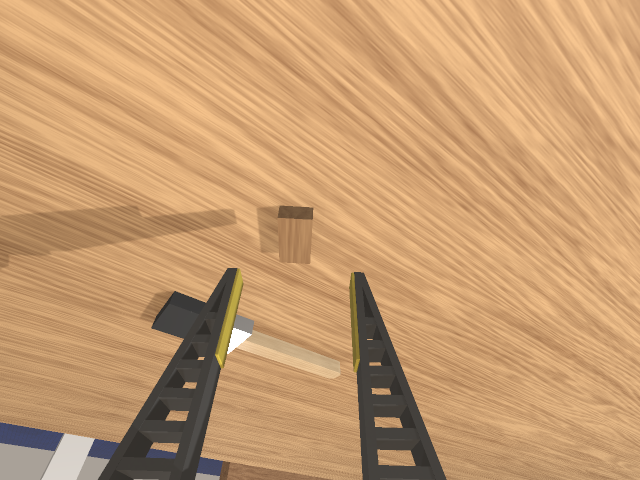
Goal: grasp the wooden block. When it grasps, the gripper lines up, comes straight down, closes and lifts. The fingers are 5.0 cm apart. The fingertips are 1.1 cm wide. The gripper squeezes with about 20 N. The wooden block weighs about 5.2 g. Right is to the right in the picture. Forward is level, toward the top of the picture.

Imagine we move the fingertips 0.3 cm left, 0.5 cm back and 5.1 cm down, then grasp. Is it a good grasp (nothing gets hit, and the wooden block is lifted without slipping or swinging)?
Yes

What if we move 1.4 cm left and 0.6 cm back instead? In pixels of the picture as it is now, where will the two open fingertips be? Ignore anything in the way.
(215, 284) and (320, 287)

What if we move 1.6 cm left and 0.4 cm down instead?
(209, 269) and (315, 272)

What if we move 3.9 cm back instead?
(254, 320) and (345, 323)

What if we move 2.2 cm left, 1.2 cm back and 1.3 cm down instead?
(208, 270) and (304, 273)

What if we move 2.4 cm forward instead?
(232, 239) and (353, 243)

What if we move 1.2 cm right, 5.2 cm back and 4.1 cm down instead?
(285, 277) and (360, 279)

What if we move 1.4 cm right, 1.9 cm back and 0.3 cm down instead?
(277, 295) and (375, 298)

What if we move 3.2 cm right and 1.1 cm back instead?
(311, 291) and (415, 294)
